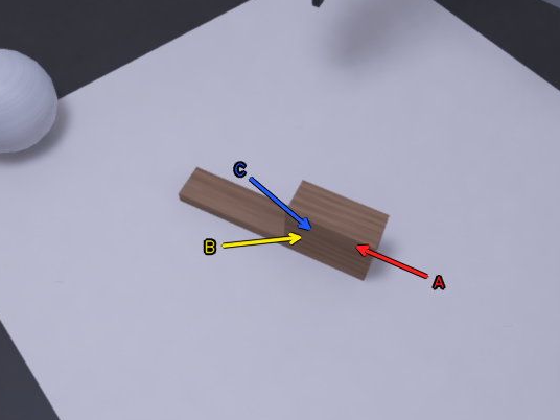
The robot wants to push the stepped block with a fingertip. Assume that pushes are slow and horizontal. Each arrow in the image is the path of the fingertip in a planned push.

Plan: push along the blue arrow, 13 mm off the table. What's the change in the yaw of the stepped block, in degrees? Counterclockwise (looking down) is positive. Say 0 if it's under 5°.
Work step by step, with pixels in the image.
The push goes from [250, 179] to [308, 227].
In the image, it goes mostly right.
The center of mass is at [312, 225]. Projected to the push's height, it's at [311, 230].
The push's line passes through the center of mass.
Pushing right, through the center of mass, slides it with almost no turn.
Answer: 0
